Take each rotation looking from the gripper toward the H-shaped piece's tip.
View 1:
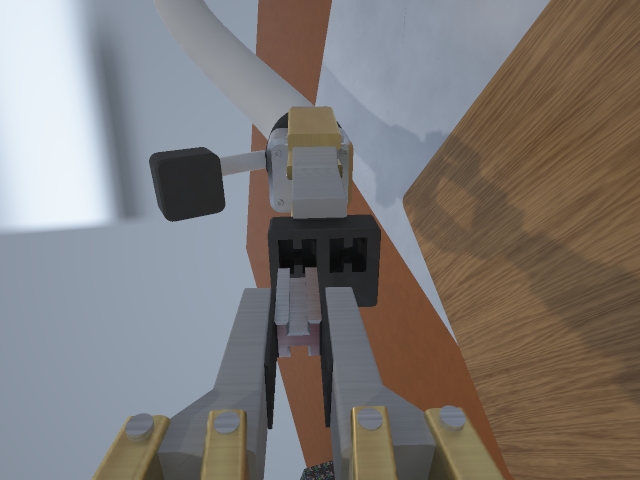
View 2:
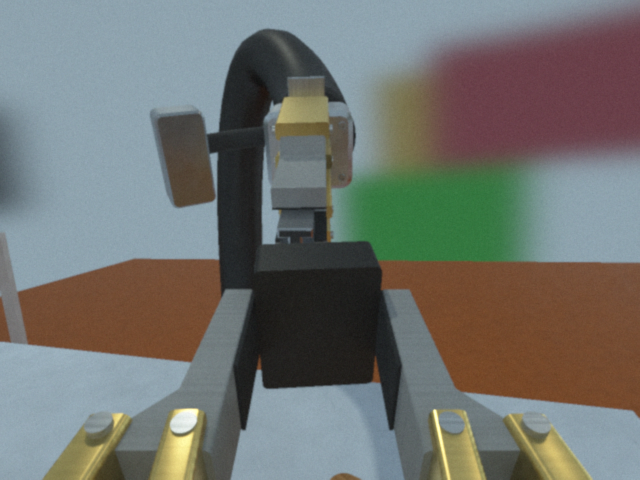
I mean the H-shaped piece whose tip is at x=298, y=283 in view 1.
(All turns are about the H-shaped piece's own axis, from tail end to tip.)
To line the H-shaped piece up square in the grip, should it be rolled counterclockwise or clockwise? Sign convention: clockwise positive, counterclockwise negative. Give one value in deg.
1
